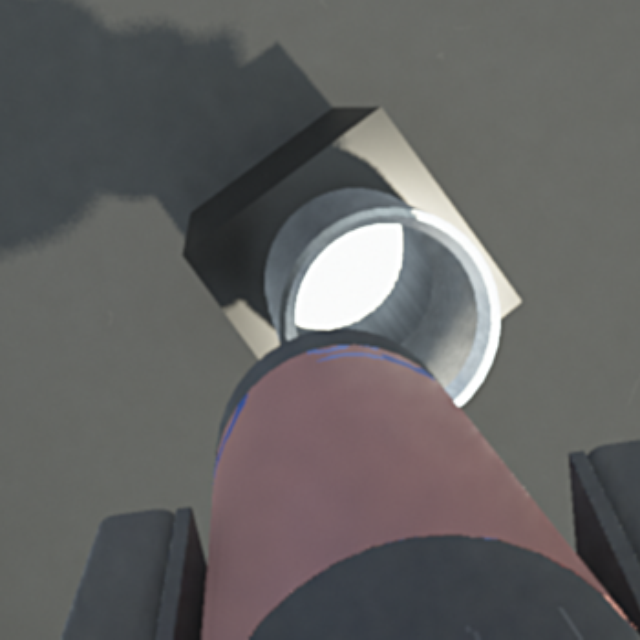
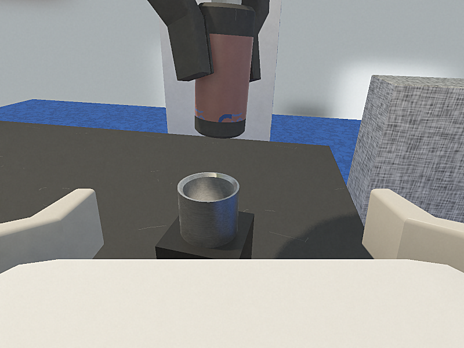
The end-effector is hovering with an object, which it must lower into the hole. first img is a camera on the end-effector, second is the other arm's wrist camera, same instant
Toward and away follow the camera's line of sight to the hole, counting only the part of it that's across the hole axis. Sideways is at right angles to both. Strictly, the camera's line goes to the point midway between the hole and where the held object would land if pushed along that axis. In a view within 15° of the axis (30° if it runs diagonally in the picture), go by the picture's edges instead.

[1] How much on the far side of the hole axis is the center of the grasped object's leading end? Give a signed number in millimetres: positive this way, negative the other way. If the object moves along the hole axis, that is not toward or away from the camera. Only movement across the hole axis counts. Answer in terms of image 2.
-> 15

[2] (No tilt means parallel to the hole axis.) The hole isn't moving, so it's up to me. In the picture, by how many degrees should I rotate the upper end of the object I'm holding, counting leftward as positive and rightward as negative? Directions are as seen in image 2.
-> 3°

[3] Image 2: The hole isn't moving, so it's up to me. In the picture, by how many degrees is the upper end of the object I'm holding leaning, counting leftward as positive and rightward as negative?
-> -3°

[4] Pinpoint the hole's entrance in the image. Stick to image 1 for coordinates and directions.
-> [390, 320]

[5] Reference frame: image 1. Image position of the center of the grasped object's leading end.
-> [336, 445]

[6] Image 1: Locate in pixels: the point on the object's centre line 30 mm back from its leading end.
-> [373, 566]

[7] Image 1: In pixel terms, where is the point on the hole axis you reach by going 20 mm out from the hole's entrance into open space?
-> [419, 355]

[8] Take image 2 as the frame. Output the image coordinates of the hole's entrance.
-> [208, 185]

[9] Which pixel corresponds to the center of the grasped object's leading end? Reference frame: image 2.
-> [219, 131]

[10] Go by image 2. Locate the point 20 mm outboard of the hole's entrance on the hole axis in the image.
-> [208, 157]

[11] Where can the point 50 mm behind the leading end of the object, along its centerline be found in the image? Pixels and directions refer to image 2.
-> [224, 47]

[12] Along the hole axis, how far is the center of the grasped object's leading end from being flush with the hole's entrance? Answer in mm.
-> 32 mm

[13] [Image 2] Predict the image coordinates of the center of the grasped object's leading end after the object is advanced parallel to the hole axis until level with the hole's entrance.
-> [219, 175]

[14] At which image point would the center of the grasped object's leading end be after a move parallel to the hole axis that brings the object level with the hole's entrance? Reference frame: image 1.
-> [308, 368]

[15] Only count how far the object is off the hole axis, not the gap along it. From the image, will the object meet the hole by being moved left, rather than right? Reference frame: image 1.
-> No

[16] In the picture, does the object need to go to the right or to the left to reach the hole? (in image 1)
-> It needs to go to the right.

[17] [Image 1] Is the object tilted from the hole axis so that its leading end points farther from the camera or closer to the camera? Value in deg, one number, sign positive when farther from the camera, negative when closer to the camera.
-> 2
